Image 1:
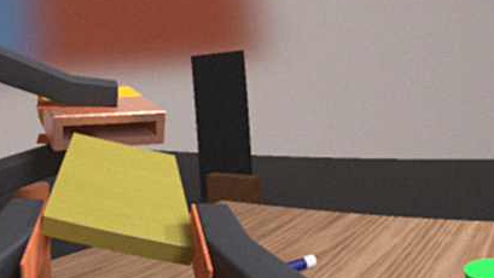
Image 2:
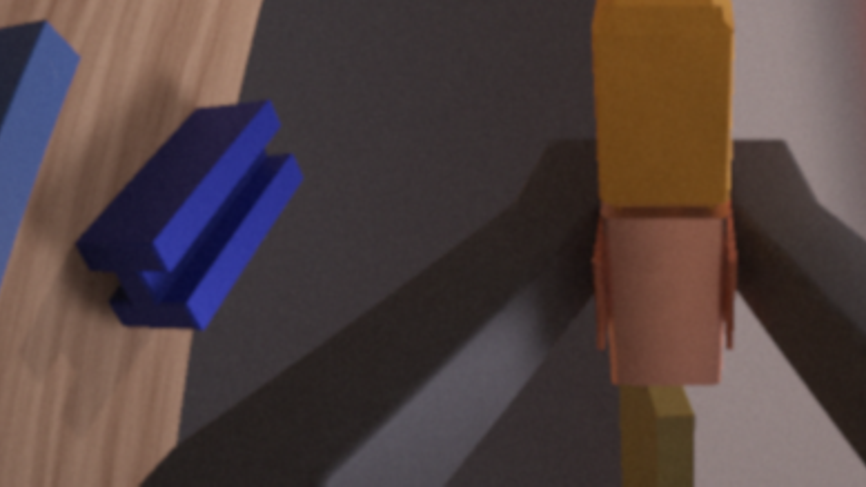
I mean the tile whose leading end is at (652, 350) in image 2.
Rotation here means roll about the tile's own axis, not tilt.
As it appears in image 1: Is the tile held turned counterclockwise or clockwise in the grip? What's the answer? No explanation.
clockwise

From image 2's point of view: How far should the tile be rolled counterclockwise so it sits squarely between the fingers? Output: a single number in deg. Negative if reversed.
-12
